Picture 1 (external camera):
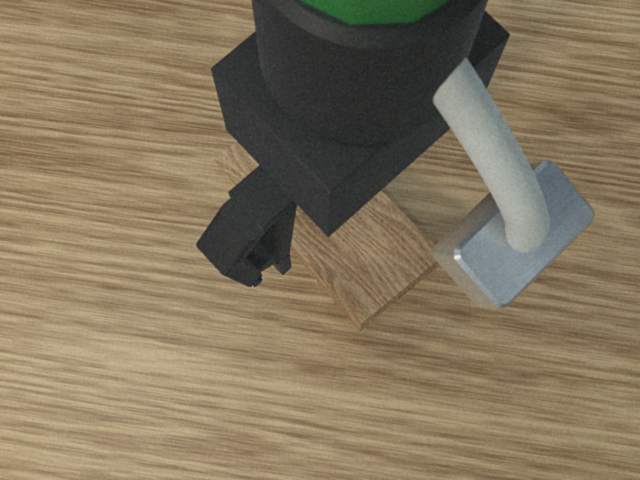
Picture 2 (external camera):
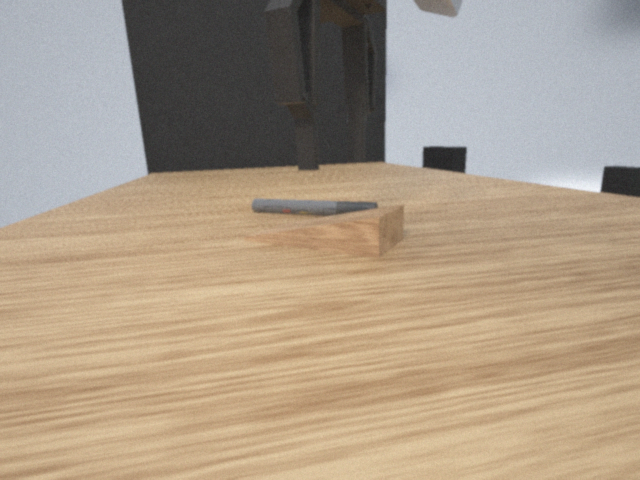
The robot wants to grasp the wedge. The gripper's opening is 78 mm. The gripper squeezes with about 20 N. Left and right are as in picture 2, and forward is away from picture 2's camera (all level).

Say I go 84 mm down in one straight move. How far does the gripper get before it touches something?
About 60 mm
